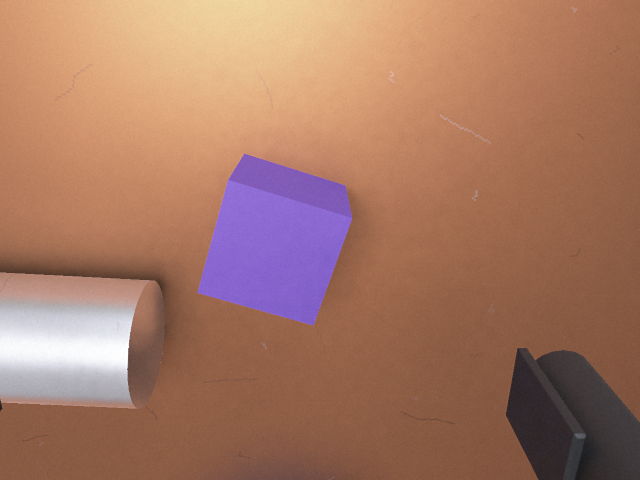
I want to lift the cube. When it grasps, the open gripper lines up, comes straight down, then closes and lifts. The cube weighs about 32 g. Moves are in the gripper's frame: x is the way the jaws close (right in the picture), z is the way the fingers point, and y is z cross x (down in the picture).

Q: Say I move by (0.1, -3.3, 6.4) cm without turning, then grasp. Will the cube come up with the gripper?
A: No.
